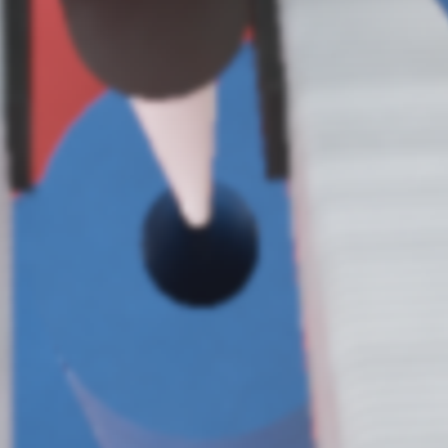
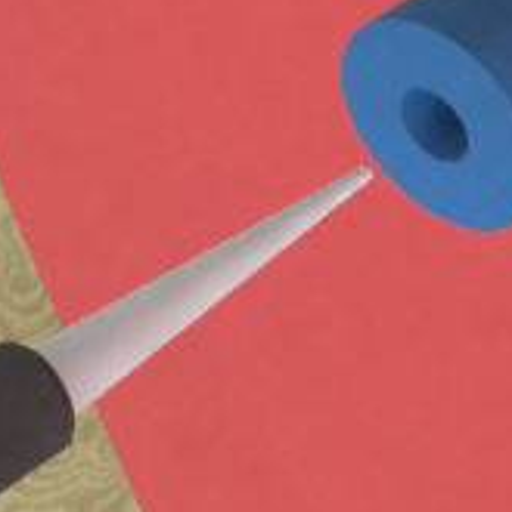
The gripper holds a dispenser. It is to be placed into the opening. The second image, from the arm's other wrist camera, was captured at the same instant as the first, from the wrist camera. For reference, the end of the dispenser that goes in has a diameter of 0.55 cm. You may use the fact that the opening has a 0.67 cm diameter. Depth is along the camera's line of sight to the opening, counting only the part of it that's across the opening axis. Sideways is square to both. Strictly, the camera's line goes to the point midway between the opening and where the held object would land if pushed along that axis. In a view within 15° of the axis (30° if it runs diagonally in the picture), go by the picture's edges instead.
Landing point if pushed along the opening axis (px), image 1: [209, 254]
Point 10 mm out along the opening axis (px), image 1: [185, 192]
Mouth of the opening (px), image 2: [433, 125]
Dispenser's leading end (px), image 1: [197, 212]

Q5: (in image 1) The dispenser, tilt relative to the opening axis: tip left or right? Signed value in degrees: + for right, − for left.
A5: -1.4

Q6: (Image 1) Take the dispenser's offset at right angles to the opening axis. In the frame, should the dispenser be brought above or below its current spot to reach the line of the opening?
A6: Above
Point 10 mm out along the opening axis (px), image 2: [348, 184]
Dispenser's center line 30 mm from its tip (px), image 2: [78, 364]
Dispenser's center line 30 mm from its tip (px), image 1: [162, 32]
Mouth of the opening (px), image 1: [200, 242]
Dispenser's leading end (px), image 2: [367, 172]
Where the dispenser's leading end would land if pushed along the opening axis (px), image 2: [438, 122]
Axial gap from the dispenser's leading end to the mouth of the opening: 8.4 mm
